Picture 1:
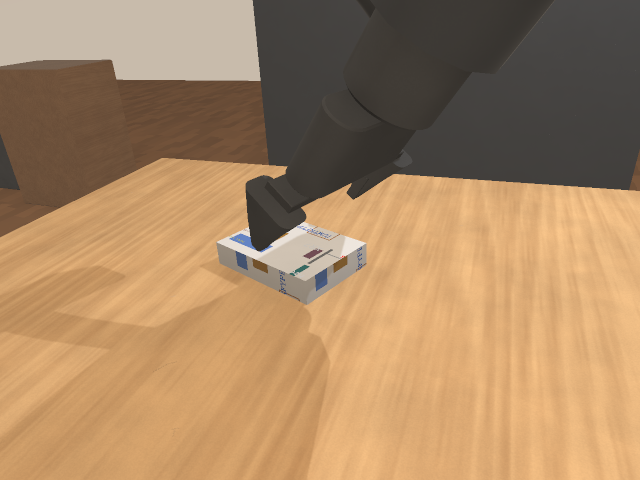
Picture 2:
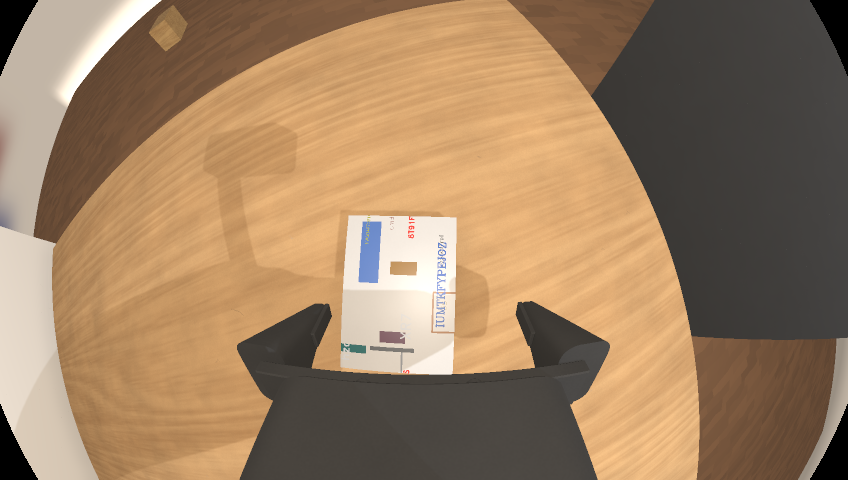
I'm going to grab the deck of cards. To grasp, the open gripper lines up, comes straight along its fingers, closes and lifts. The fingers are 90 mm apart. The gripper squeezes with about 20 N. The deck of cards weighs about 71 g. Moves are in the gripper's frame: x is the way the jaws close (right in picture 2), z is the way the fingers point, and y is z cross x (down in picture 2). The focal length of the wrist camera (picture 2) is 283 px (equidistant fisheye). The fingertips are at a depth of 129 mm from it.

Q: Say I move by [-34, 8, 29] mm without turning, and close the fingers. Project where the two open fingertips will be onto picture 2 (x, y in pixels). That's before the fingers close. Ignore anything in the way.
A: [296, 289] and [444, 290]

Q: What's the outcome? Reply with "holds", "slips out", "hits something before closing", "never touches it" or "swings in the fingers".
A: hits something before closing
